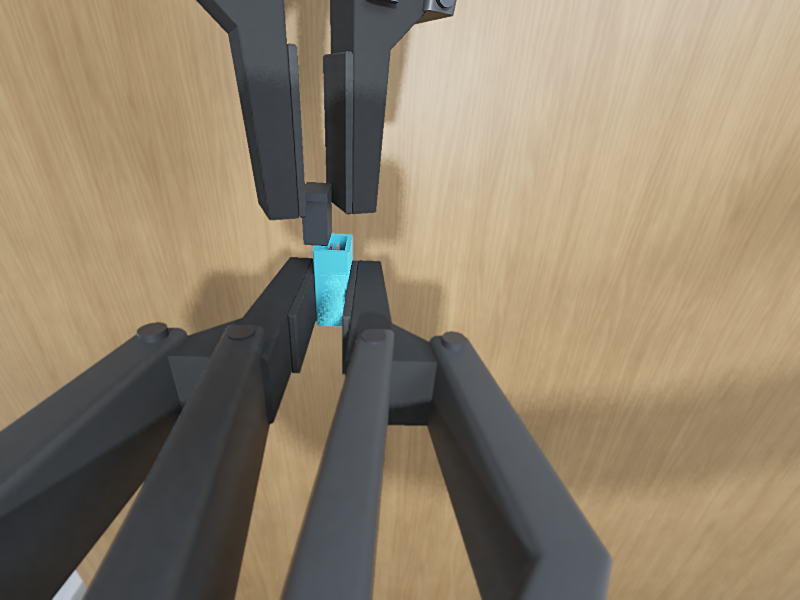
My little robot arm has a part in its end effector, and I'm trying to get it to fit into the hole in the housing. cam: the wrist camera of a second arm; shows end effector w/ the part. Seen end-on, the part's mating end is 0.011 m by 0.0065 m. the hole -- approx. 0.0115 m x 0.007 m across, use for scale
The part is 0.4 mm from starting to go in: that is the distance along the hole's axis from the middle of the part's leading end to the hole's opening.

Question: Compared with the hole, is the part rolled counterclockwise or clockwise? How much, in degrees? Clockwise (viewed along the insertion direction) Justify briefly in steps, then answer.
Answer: Across its leading end, its midline runs from (306, 238) to (330, 239)
Matched to the hole, that would run from (307, 238) to (330, 239)
So it's rolled about 0°
Final answer: 0°
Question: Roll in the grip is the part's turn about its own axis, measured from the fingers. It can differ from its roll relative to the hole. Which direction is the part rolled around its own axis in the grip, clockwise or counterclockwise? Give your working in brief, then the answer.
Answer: Across its leading end, its midline runs from (306, 238) to (330, 239)
Square in the fingers, that would run from (307, 239) to (329, 237)
So it's rolled about 25° clockwise
Final answer: Clockwise
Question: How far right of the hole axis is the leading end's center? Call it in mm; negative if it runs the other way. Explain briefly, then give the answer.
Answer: Leading end at (318, 238), hole at (333, 242)
Gap along the axis ≈ 0.4 mm
Pushed straight in, it lands at (318, 240)
Its miss has a component of 15.0 px left
Scale that way ≈ 3.6 px/mm
Offset = 15.0 / 3.6 = 4.2 mm
Final answer: -4.2
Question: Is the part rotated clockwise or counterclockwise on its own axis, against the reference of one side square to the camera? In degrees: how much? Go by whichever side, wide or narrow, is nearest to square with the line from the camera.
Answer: Clockwise, 9°
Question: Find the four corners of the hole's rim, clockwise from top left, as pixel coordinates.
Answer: (323, 234), (347, 235), (344, 250), (318, 249)
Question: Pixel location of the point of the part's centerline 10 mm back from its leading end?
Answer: (317, 203)
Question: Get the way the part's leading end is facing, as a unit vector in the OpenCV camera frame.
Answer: [-0.07, 0.87, 0.49]
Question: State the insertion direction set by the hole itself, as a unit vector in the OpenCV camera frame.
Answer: [-0.07, 0.87, 0.49]
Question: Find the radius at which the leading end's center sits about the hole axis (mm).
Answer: 4.5 mm
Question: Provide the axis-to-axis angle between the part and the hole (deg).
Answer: 0°
